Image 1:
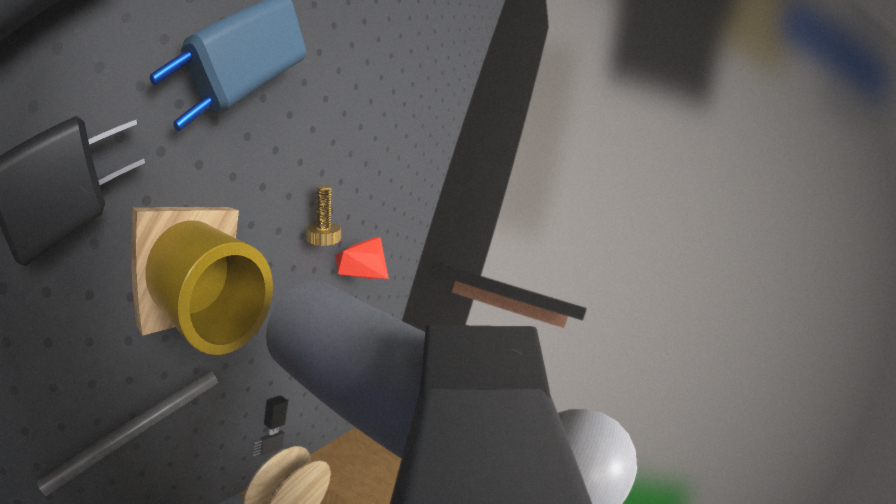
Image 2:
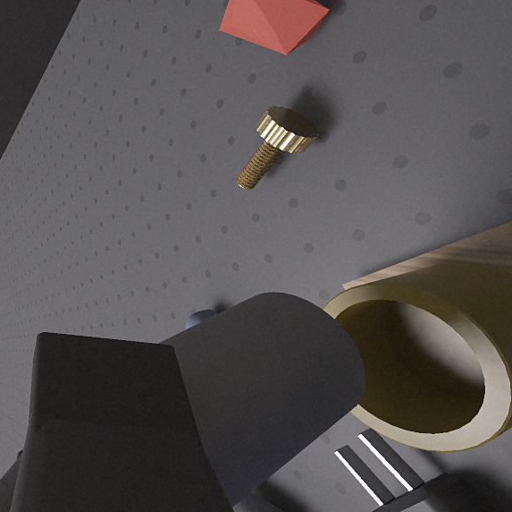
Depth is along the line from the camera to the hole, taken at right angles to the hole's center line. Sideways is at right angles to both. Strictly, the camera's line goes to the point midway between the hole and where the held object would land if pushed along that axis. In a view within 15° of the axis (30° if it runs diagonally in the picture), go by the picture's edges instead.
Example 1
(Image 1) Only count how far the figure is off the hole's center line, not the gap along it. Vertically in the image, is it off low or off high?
High
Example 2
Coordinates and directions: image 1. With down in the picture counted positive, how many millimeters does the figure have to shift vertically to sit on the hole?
6 mm
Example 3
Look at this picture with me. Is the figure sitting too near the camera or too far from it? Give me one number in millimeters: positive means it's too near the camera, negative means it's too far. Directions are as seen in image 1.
-7 mm
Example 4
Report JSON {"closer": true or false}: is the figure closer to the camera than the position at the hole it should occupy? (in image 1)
{"closer": false}
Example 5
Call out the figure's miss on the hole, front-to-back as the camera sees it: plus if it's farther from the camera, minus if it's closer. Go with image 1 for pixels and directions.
+7 mm
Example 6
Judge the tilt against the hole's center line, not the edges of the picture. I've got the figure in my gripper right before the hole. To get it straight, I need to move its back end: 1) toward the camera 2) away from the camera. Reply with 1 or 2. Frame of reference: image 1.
2
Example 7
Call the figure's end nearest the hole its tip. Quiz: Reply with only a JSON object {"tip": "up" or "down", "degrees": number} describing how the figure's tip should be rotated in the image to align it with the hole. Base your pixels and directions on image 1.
{"tip": "down", "degrees": 5}
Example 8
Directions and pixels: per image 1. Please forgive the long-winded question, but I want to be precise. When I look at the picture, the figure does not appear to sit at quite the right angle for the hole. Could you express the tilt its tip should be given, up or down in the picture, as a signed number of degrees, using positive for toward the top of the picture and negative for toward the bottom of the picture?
-5°
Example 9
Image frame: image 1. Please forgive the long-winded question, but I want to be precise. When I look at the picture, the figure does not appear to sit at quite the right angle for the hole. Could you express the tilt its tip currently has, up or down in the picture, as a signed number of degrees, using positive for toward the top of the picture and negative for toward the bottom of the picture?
+5°
